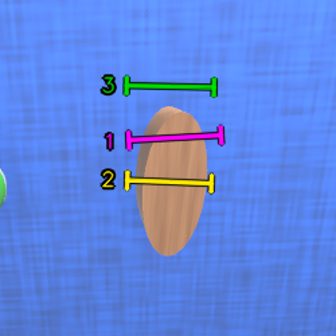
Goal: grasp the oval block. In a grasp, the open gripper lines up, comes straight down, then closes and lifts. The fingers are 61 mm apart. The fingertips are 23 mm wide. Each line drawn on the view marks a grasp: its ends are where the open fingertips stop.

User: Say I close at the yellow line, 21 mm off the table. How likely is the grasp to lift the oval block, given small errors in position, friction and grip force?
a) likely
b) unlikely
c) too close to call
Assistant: a
